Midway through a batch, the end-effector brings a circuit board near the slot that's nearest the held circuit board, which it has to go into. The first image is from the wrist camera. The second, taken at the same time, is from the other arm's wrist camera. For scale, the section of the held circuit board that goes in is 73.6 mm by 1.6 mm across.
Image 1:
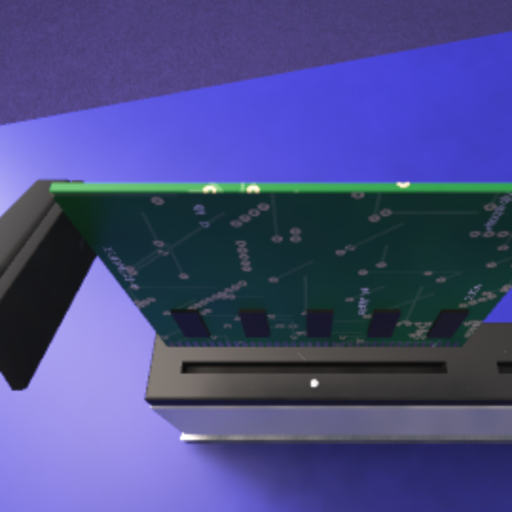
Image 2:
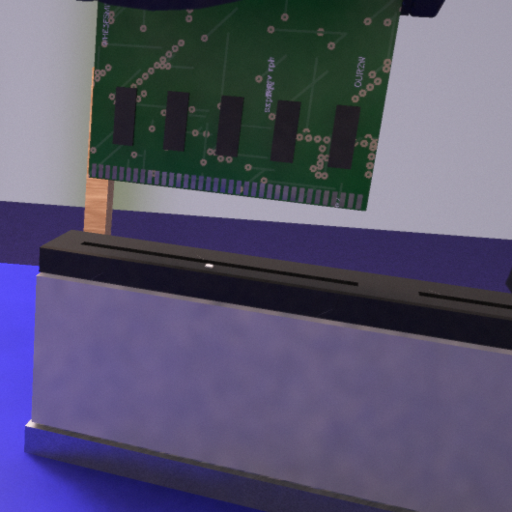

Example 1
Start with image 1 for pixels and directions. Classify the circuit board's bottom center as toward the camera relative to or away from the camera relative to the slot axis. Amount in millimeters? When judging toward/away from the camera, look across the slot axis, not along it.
away, 0.2 mm
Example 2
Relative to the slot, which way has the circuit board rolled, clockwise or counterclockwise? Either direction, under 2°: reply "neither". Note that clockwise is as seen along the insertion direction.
neither
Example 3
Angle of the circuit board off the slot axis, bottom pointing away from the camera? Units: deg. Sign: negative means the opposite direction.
0
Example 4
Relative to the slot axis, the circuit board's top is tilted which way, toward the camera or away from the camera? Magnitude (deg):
0°
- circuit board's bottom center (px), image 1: (314, 344)
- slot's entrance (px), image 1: (314, 367)
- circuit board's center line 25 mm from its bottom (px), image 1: (315, 305)
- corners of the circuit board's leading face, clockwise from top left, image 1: (174, 341), (454, 341), (455, 347), (173, 347)
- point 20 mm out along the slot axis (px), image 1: (314, 344)
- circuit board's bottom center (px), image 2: (219, 193)
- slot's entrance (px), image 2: (212, 262)
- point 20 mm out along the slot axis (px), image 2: (220, 189)
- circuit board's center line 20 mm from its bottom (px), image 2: (228, 115)
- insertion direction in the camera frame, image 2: [-0.07, 0.95, 0.29]
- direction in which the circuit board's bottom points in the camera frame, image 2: [-0.07, 0.95, 0.29]
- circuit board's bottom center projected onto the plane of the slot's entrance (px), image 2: (212, 262)
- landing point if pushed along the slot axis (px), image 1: (313, 366)
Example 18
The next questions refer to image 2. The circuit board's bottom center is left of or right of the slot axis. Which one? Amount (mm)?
left, 0.1 mm
